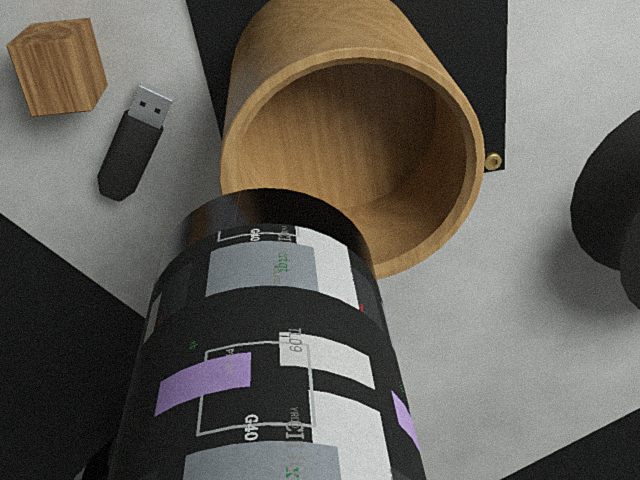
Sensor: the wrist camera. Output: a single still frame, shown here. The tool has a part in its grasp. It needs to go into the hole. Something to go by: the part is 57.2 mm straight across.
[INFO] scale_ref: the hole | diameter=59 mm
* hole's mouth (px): (353,180)
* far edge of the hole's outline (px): (358,272)
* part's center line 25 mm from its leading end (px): (267,340)
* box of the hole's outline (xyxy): [236, 66, 468, 272]
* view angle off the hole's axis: 29.6°
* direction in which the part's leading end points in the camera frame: [-0.07, -0.54, 0.84]
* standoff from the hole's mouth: 2.8 mm
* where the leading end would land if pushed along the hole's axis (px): (267,270)
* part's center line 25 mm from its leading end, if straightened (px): (267,340)
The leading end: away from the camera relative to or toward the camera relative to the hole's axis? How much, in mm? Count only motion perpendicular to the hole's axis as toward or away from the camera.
25.1 mm away
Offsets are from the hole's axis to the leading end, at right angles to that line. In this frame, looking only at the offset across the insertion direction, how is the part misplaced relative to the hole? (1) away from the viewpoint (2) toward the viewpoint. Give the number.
1
